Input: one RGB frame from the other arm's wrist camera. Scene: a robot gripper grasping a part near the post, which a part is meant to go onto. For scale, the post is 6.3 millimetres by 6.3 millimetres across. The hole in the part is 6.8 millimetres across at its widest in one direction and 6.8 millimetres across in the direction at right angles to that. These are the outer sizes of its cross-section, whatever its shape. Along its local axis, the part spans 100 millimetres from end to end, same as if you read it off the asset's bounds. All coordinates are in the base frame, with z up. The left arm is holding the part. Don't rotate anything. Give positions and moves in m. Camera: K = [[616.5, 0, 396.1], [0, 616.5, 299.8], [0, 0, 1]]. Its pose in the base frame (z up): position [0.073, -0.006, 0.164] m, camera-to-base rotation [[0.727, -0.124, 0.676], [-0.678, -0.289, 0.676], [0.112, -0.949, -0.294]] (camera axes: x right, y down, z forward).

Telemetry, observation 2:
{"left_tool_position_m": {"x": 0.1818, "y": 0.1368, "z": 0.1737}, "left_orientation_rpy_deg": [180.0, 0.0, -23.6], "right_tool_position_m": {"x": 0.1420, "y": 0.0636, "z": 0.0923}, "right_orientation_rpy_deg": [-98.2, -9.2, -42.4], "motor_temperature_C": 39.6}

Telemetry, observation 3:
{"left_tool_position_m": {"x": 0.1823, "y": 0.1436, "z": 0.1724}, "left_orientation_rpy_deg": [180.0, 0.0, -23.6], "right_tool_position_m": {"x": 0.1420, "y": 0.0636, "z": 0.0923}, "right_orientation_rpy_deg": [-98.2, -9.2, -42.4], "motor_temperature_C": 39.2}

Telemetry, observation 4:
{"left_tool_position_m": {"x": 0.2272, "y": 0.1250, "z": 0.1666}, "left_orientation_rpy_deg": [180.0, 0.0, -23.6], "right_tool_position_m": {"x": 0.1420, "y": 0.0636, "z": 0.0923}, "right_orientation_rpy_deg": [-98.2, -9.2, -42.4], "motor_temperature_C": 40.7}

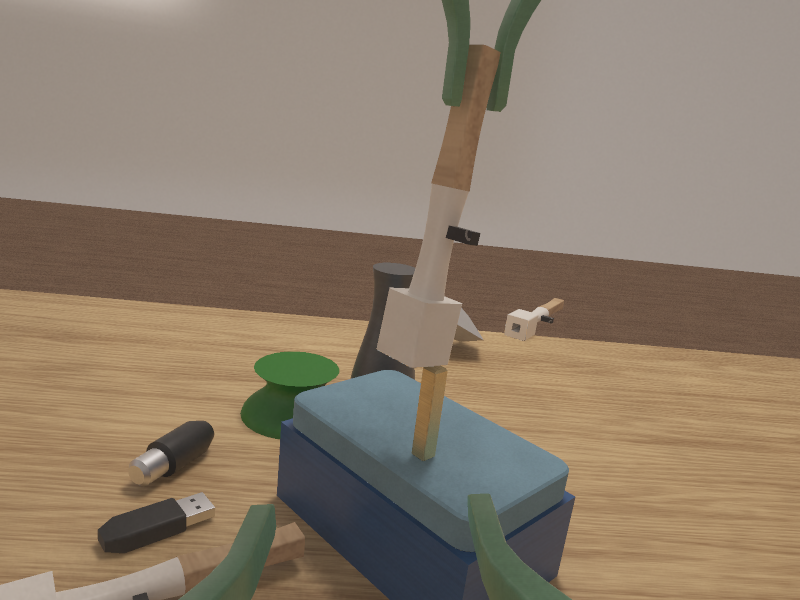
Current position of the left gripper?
{"x": 0.2272, "y": 0.1250, "z": 0.1666}

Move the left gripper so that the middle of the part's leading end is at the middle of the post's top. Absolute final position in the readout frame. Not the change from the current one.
{"x": 0.2325, "y": 0.1185, "z": 0.1644}
